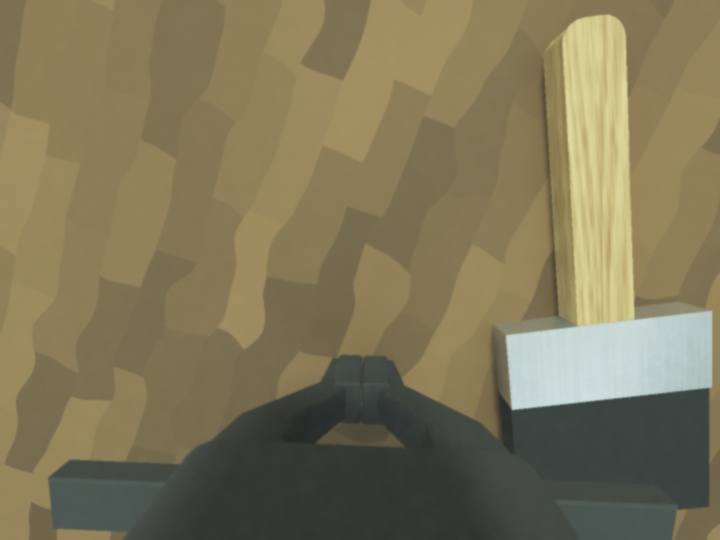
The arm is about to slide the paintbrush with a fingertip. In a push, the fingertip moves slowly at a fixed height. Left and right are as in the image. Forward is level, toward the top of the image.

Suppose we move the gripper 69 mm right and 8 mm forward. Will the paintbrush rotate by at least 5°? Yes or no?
No
